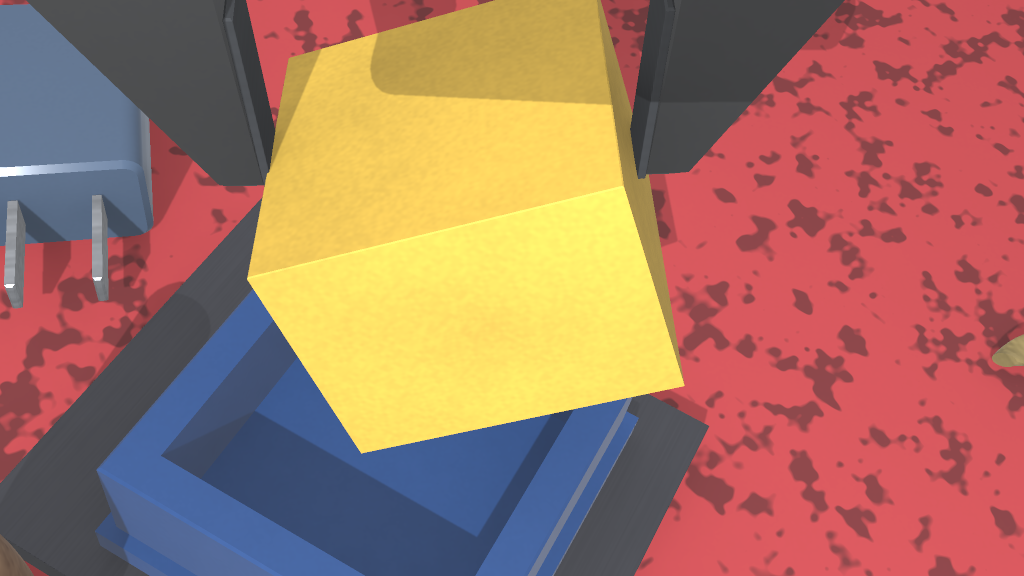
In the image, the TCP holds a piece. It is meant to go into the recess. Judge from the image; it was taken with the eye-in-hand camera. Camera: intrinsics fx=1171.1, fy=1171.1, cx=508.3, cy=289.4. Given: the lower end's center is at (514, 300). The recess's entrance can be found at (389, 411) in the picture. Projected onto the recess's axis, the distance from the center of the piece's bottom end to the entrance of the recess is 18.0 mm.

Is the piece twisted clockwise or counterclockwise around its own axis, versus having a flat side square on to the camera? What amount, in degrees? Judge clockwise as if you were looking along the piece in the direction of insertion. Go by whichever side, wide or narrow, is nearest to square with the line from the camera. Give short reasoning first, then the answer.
Across its lower end, its midline runs from (371, 333) to (664, 266)
Square to the camera, that would run from (373, 361) to (654, 239)
So it's rolled about 15° clockwise
=> 15° clockwise
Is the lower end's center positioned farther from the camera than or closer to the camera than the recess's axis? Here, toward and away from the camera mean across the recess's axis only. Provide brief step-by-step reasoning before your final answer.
Lower end at (514, 300), recess at (389, 411)
Gap along the axis ≈ 18.0 mm
Pushed straight in, it lands at (496, 374)
Its miss has a component of 54.0 px farther from the camera
Scale that way ≈ 6.45 px/mm
Offset = 54.0 / 6.45 = 8.4 mm
=> Farther
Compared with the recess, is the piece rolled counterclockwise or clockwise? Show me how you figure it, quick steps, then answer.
Across its lower end, its midline runs from (371, 333) to (664, 266)
Matched to the recess, that would run from (394, 275) to (651, 329)
So it's rolled about 31° counterclockwise
=> Counterclockwise
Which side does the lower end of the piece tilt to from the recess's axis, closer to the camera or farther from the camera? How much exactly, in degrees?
7° closer
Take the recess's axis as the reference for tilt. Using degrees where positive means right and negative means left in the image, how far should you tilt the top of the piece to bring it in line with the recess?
25°
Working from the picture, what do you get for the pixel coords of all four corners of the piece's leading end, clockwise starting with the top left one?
(379, 232), (647, 166), (684, 386), (361, 454)
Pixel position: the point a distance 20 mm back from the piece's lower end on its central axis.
(463, 183)
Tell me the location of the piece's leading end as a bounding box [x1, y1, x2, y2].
[361, 166, 684, 454]
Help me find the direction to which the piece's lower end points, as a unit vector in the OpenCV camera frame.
[0.29, 0.67, 0.68]
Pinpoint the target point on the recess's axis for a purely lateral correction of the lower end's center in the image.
(397, 338)
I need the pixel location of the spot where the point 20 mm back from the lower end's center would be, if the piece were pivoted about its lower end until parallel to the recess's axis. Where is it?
(538, 199)
